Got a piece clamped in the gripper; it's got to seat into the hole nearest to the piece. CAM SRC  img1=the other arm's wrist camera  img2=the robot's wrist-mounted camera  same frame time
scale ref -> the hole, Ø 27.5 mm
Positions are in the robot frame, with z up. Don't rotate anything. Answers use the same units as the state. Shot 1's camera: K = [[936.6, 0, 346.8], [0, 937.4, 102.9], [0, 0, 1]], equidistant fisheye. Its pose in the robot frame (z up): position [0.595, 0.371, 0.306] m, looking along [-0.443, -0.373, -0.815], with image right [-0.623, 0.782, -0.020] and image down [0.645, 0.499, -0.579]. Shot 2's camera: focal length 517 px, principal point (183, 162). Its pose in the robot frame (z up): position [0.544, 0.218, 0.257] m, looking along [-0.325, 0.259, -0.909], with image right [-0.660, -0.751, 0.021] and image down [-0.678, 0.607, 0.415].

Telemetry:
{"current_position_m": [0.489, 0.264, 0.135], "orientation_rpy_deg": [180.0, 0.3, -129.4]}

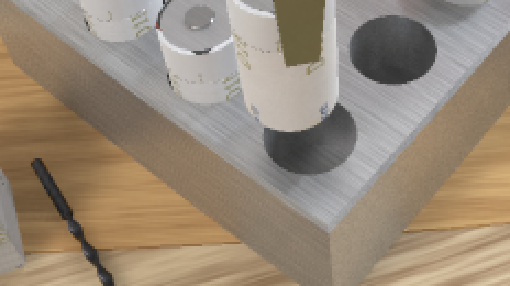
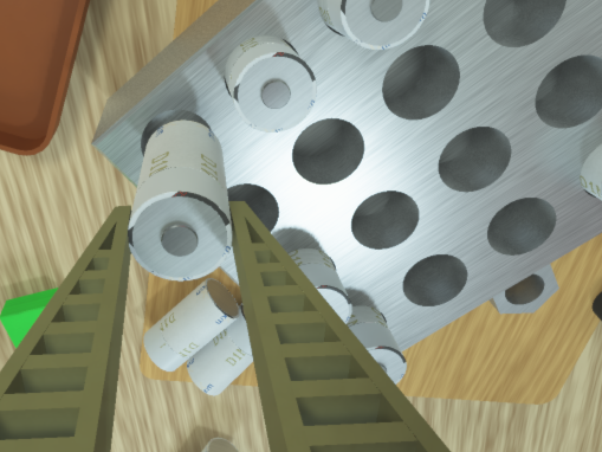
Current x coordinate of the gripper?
0.489

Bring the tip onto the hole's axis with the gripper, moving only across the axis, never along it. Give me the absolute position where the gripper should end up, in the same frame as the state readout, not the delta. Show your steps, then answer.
Now at [0.489, 0.264, 0.135]
Move by [-0.002, 0.004, 0.000]
x: 0.489 - 0.002 = 0.487
y: 0.264 + 0.004 = 0.268
z: 0.135 + 0.000 = 0.135
So: [0.487, 0.268, 0.135]

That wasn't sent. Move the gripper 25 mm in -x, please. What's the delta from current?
[-0.025, 0.000, 0.000]
